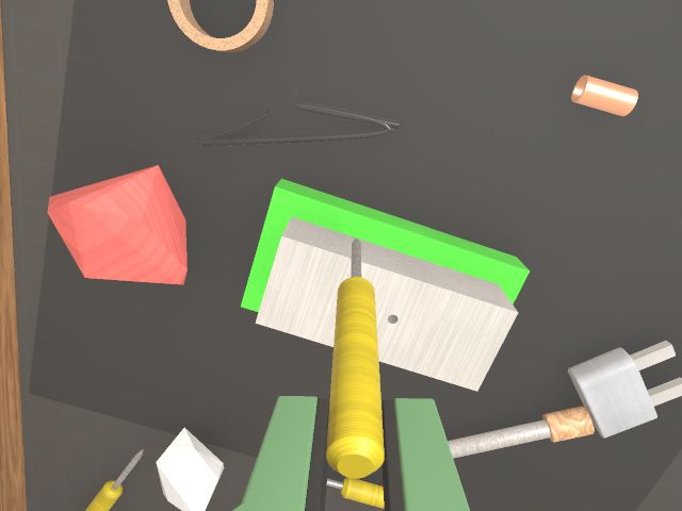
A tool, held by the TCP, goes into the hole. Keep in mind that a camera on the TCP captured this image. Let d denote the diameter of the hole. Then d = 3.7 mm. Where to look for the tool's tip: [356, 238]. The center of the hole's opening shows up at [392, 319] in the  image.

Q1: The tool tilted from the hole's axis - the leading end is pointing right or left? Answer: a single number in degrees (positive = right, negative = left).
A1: +1
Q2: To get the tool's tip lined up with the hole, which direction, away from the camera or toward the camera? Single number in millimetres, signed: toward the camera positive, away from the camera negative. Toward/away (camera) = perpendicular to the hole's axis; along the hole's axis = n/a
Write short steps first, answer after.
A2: Leading end at [356, 238], hole at [392, 319]
Gap along the axis ≈ 2.5 mm
Pushed straight in, it lands at [356, 236]
Its miss has a component of 85.8 px toward the camera
Scale that way ≈ 2.62 px/mm
Offset = 85.8 / 2.62 = 32.7 mm
=> -32.7
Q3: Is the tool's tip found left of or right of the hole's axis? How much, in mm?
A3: left, 10.1 mm
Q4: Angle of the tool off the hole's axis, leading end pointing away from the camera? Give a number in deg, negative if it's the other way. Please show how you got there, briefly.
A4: If it were straight, the tool would be seen about 18° from end-on
It's seen about 26° from end-on
Its rear end leans 26 - 18 = 8° away from the camera, so its leading end points toward the camera
=> -8
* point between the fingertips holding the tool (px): [355, 419]
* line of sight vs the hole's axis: 28 degrees
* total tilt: 8 degrees
